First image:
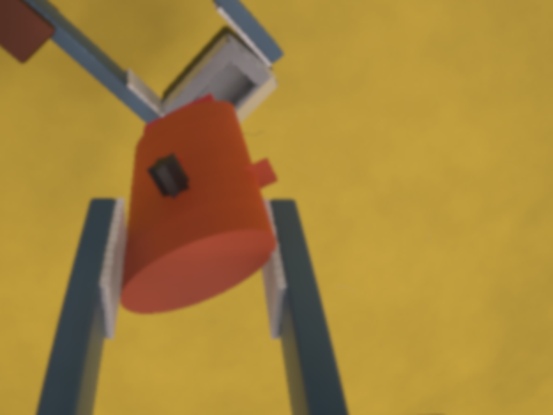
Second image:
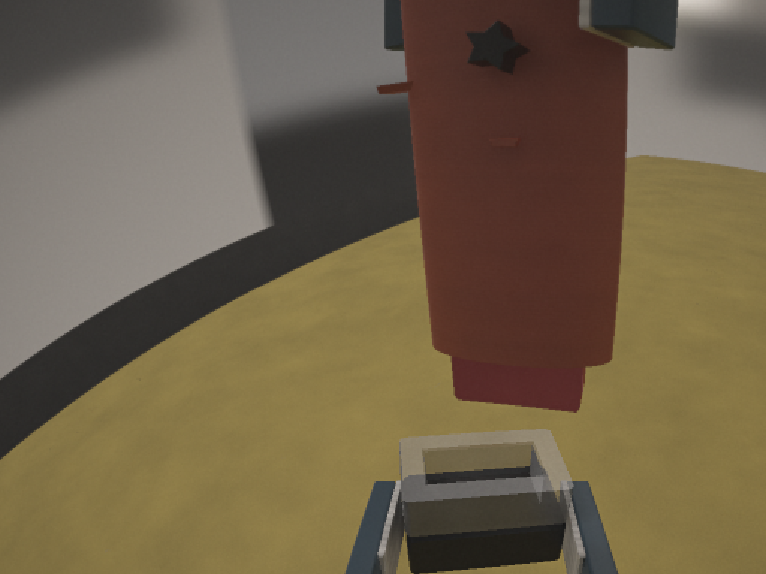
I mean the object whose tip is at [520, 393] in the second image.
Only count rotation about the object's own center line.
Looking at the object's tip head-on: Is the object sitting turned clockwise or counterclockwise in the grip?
clockwise
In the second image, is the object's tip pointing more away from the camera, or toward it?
away
